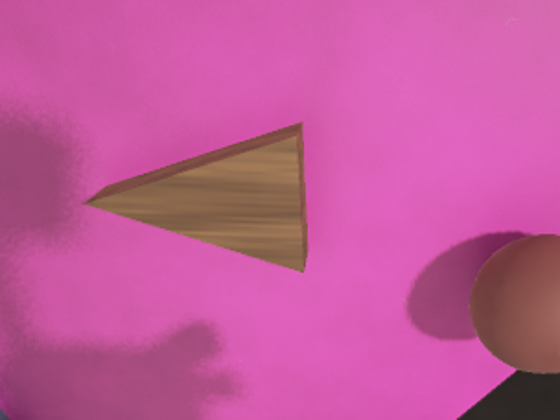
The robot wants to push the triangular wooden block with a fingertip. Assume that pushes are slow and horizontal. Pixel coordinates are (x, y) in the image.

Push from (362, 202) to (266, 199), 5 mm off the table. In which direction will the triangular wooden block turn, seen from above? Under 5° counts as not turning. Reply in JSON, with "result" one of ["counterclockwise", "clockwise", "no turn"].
{"result": "no turn"}
